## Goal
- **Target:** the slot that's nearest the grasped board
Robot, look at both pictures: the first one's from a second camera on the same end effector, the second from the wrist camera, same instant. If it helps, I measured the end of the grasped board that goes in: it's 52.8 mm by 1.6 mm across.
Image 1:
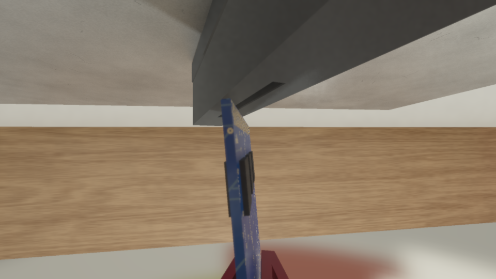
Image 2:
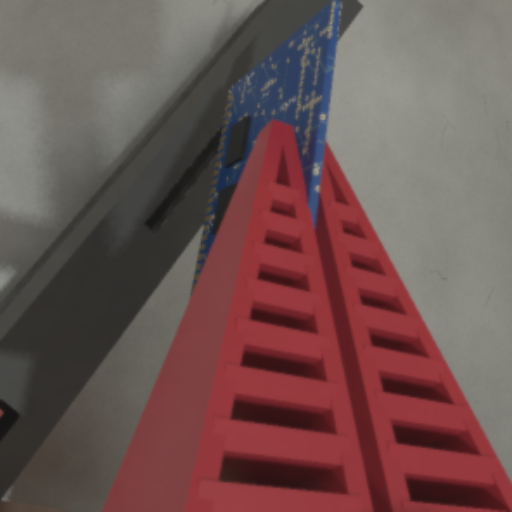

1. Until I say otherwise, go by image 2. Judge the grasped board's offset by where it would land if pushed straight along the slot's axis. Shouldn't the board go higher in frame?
Yes
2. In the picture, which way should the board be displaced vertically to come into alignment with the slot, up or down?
Up
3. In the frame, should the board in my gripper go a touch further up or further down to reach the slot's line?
up
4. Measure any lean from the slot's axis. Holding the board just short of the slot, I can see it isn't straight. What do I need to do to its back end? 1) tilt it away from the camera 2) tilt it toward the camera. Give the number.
1
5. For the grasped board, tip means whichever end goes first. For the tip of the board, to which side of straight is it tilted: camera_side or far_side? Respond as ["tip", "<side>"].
["tip", "far_side"]
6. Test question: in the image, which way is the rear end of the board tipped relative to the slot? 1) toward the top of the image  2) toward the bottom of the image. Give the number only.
1
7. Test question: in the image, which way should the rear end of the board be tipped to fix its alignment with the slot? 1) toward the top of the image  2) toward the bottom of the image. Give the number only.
2
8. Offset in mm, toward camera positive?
10.7 mm
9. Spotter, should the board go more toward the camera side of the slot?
No
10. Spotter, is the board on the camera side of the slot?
Yes
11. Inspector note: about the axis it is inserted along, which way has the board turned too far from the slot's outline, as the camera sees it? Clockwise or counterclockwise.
counterclockwise
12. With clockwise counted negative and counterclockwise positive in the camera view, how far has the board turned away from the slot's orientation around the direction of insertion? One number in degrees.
+26.4°
